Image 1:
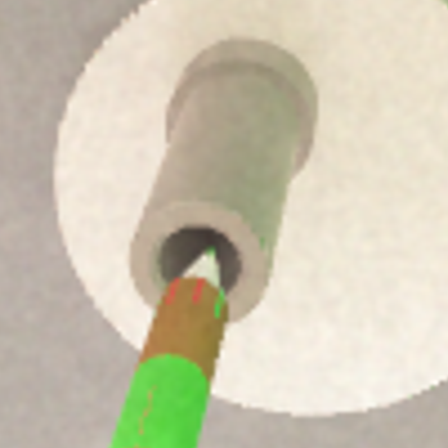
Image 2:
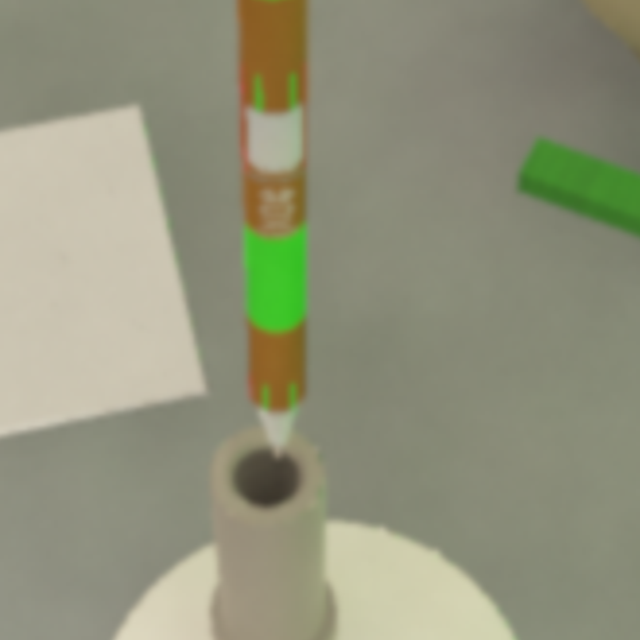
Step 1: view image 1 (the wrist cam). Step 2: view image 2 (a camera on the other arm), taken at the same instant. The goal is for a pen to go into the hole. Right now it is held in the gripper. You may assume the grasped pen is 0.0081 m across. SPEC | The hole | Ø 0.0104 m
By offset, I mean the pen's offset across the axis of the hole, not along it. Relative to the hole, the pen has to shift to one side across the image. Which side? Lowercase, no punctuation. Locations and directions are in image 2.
left
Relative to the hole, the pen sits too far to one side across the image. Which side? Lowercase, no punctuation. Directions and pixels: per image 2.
right
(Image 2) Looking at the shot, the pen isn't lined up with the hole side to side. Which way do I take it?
Left
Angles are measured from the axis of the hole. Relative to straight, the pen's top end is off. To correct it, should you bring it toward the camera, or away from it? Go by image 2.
toward
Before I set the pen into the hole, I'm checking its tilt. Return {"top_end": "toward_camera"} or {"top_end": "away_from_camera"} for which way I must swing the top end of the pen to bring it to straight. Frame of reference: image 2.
{"top_end": "toward_camera"}
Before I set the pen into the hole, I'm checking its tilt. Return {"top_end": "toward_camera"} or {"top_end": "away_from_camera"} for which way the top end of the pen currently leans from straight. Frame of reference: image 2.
{"top_end": "away_from_camera"}
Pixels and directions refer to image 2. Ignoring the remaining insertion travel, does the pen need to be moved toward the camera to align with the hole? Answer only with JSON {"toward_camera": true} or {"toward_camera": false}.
{"toward_camera": true}
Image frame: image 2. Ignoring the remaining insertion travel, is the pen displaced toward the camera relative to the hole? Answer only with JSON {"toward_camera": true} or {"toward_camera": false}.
{"toward_camera": false}
